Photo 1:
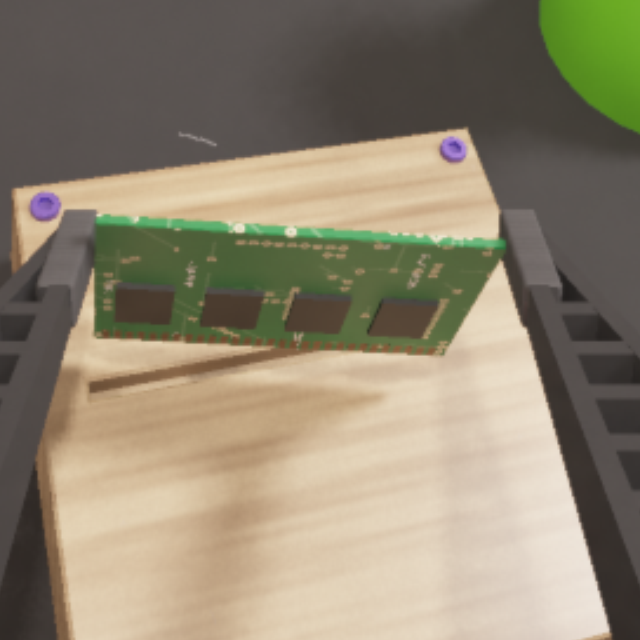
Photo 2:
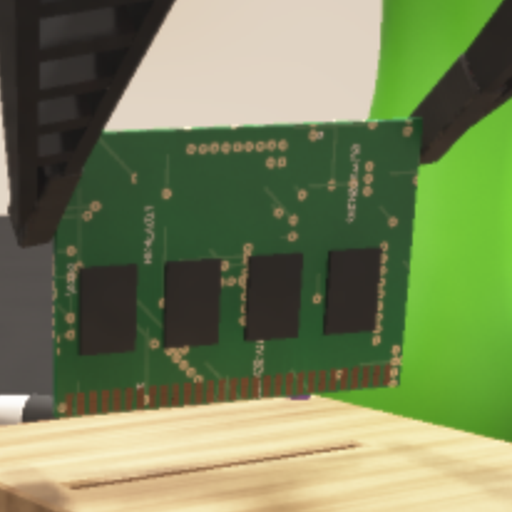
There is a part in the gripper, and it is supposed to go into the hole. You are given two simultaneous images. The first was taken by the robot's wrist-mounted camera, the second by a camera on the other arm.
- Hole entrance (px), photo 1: (262, 358)
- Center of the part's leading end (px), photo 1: (270, 343)
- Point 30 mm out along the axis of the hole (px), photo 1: (291, 281)
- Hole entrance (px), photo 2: (223, 463)
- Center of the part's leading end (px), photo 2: (231, 401)
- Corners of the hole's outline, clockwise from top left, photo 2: (62, 483), (352, 441), (366, 445), (74, 488)
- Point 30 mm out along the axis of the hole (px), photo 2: (235, 280)
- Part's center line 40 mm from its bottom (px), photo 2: (243, 145)
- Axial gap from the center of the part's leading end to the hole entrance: 11 mm
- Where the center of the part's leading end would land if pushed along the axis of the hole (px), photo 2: (227, 466)
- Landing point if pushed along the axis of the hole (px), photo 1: (260, 368)

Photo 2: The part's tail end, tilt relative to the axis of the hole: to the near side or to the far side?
Near side

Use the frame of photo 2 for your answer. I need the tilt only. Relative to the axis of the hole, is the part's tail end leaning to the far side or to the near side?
Near side

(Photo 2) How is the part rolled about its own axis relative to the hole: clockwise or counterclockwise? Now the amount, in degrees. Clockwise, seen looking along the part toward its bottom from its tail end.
Clockwise, 15°

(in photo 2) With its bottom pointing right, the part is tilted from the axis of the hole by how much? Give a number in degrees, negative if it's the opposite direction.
+1

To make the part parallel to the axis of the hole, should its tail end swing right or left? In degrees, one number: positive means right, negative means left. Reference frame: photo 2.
+1

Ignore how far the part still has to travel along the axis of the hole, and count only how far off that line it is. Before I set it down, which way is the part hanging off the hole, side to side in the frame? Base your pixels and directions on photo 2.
Right

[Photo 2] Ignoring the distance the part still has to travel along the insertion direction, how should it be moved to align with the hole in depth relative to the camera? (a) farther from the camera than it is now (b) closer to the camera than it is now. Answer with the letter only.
a

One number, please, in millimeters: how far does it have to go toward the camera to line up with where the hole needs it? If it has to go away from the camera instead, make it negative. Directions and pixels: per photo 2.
-2 mm
